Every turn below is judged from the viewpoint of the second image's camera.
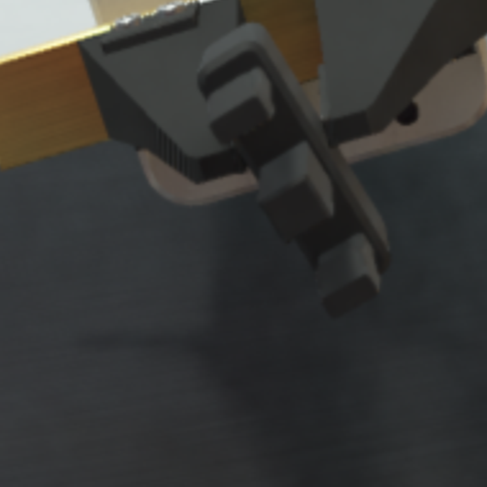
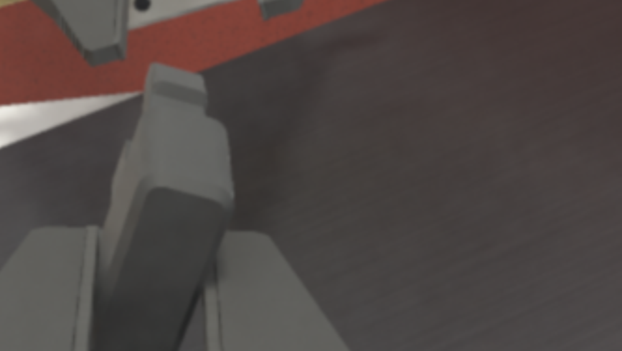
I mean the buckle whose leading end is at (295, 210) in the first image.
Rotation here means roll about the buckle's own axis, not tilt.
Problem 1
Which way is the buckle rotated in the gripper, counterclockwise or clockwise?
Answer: Clockwise

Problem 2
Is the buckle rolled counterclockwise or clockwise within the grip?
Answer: Clockwise
